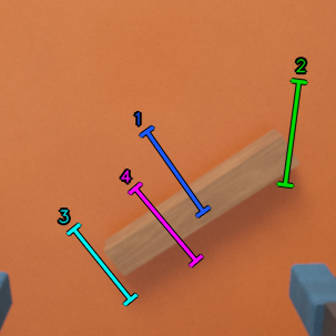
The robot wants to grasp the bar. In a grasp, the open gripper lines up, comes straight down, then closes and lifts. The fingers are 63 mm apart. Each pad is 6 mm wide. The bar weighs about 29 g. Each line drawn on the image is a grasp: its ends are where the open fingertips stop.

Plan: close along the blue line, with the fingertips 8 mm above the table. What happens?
A finger hits the bar on the way in.
